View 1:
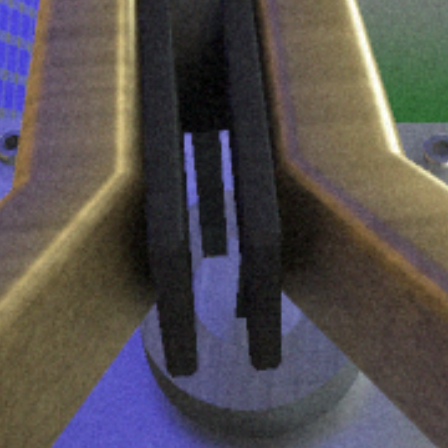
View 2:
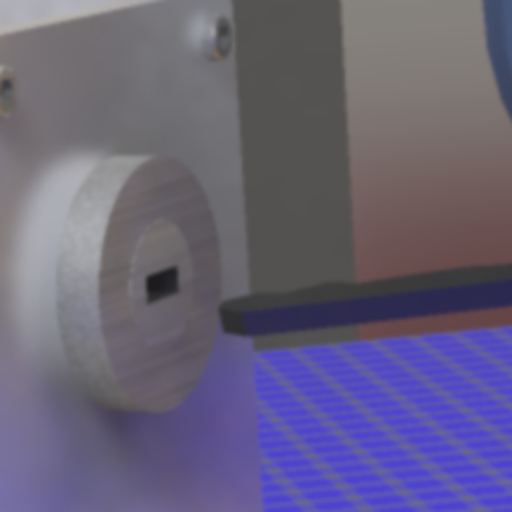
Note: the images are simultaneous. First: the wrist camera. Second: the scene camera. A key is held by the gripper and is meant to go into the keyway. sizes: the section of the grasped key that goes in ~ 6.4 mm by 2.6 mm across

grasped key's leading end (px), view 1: [214, 247]
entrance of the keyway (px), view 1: [250, 288]
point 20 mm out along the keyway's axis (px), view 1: [228, 157]
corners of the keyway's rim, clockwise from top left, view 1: [240, 258], [265, 259], [261, 319], [234, 318]
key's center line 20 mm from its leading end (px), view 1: [206, 143]
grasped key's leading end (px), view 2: [223, 316]
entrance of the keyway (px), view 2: [162, 284]
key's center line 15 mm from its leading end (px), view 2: [376, 298]
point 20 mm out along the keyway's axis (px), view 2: [353, 287]
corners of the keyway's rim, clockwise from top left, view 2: [144, 276], [177, 264], [179, 292], [146, 305]
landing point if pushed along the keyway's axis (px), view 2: [164, 315]
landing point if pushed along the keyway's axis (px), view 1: [222, 286]
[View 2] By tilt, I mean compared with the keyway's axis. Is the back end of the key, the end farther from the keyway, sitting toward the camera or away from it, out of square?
Away from it
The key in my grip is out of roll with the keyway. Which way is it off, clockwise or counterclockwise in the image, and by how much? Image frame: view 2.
Counterclockwise, by 9.6°.
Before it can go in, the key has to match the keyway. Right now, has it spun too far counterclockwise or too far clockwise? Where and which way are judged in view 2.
counterclockwise
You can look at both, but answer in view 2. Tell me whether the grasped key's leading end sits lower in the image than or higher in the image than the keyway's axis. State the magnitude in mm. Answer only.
lower, 3.0 mm
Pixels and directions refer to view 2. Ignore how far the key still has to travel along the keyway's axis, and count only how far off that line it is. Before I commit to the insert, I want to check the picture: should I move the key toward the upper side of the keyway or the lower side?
Move it toward the upper side in the picture.
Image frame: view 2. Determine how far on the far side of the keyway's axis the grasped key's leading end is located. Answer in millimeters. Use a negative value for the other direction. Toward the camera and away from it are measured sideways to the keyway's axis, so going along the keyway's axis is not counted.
0.6
